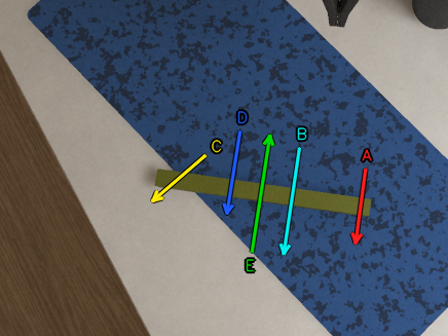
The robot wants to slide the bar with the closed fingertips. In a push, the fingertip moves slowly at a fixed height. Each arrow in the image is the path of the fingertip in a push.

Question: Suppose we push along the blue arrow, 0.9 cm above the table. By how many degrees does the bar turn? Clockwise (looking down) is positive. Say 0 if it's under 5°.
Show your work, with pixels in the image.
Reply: The push goes from (240, 131) to (227, 213).
In the image, it goes mostly down.
The center of mass is at (263, 193).
The push's line passes left of the center of mass.
Pushing down, left of the center of mass, turns it counterclockwise.
Answer: -23
